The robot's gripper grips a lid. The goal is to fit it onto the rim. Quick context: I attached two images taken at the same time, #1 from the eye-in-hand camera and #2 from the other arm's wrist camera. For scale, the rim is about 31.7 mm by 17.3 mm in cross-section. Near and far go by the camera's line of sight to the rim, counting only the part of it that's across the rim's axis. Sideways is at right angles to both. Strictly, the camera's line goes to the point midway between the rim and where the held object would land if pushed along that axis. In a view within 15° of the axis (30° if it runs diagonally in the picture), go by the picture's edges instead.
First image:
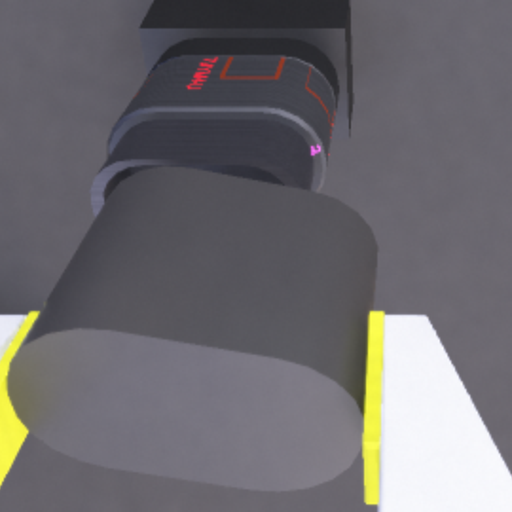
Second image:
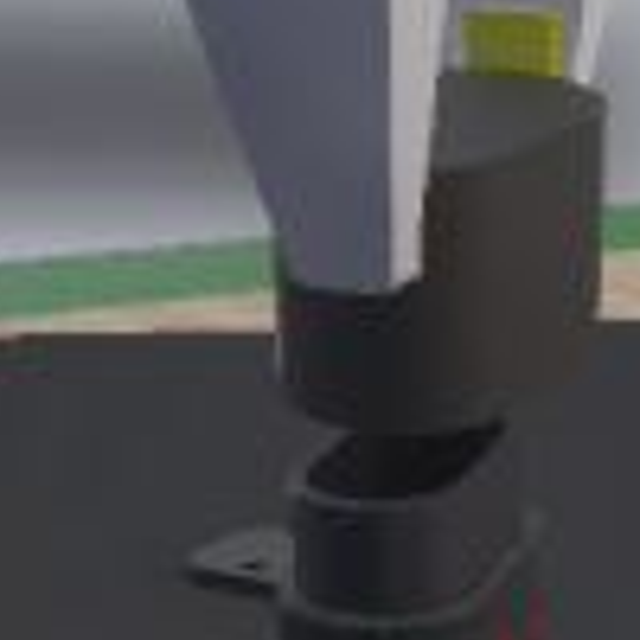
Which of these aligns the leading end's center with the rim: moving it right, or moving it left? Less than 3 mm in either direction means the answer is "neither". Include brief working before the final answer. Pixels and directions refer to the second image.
Leading end at (443, 366), rim at (408, 449)
Gap along the axis ≈ 6.4 mm
Pushed straight on, it lands at (445, 425)
Its miss has a component of 38.6 px right
Scale that way ≈ 9.89 px/mm
Offset = 38.6 / 9.89 = 3.9 mm
Final answer: Left
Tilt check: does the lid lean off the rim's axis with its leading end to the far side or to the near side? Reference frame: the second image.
Far side
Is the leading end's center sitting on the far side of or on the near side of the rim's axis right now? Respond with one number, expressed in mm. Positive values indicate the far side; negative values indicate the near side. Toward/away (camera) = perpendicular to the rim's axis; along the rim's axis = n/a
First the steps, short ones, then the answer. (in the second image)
The second image: leading end at (443, 366), rim at (408, 449)
The first image: leading end at (242, 243), rim at (199, 207)
Let g be the gap along the axis, d the offset away from the second image's camera, and s the offset to the right in the second image
s ≈ 3.9 mm
In the second image it looks 8.4 mm out along the axis: 0.93 g + 0.36 d = 8.4
In the first image it looks 2.7 mm out along the axis: 0.66 g - 0.54 d + 0.52 s = 2.7
Solving: g = 6.5 mm, d = 6.6 mm
Final answer: 6.6
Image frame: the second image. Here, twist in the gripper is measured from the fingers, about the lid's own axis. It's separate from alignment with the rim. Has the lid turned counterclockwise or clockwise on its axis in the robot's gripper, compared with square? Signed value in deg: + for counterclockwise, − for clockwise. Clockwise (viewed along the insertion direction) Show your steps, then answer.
Across its leading end, its midline runs from (346, 341) to (544, 391)
Square in the fingers, that would run from (334, 349) to (555, 383)
So it's rolled about 12° clockwise
Final answer: -12
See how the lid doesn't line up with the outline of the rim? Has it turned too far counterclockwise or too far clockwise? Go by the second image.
clockwise
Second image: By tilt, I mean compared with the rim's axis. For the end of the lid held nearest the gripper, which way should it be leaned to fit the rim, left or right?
left
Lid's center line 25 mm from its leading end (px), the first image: (190, 407)
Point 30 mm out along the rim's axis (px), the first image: (128, 382)
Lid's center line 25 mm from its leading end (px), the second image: (443, 125)
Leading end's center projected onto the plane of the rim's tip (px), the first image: (251, 213)
